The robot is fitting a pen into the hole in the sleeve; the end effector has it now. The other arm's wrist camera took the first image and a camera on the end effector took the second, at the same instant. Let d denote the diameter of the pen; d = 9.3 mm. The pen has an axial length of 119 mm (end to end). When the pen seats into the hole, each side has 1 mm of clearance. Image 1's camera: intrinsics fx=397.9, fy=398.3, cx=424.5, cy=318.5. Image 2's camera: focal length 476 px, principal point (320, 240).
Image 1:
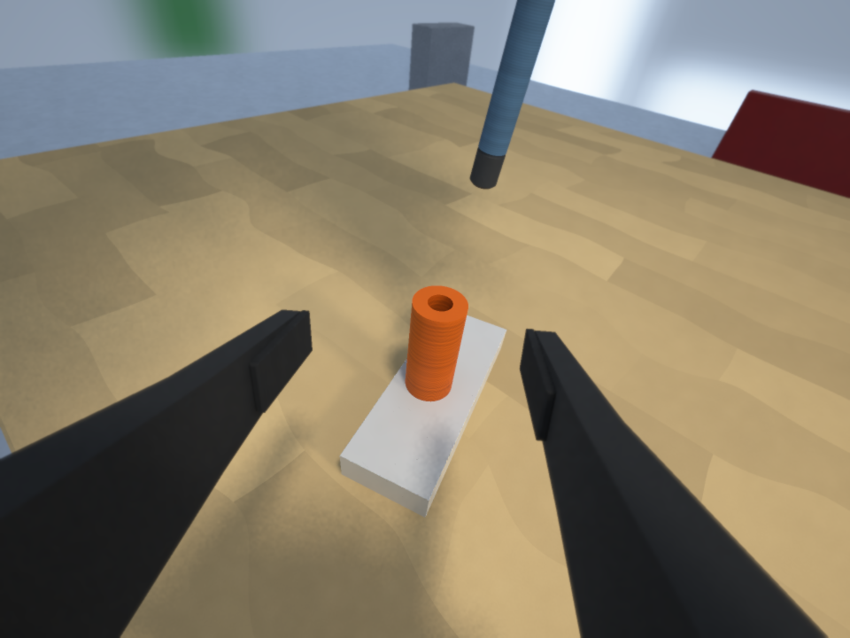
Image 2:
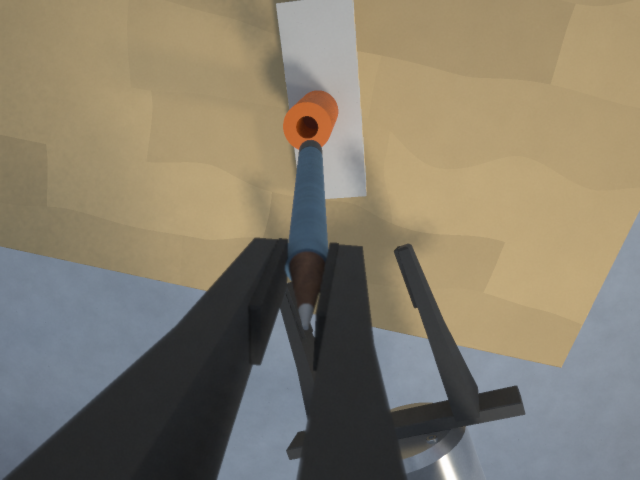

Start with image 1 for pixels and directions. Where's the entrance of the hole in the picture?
(440, 302)

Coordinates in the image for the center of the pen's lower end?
(482, 183)

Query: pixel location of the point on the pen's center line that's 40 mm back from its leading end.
(522, 45)

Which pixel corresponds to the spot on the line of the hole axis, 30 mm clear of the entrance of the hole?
(449, 243)

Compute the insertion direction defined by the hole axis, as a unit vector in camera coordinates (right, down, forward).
[-0.09, 0.74, 0.67]

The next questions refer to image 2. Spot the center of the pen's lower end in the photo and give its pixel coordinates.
(310, 150)

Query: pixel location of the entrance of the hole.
(307, 127)

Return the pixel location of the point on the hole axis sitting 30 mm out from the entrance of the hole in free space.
(299, 139)

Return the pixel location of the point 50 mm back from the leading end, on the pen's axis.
(309, 192)

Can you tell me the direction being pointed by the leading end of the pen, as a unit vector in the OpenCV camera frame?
[-0.01, -0.42, 0.91]

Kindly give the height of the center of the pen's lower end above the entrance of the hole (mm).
56 mm

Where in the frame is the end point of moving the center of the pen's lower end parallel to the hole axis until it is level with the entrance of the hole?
(323, 125)

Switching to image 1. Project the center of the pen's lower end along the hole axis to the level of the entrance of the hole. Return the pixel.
(458, 309)

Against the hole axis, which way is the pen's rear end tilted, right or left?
right

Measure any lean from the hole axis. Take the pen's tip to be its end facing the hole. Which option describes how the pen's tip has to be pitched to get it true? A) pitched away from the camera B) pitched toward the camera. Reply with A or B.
B

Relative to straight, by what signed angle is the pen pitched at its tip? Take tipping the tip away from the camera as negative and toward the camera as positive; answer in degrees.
-4°

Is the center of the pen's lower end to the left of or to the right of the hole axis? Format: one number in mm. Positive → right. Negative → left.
8

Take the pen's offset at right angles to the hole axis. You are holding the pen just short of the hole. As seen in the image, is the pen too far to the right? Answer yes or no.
Yes

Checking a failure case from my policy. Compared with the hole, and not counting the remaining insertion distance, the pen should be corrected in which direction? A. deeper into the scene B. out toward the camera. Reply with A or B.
A

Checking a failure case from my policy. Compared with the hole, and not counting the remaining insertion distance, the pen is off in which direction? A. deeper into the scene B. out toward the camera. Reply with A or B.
B
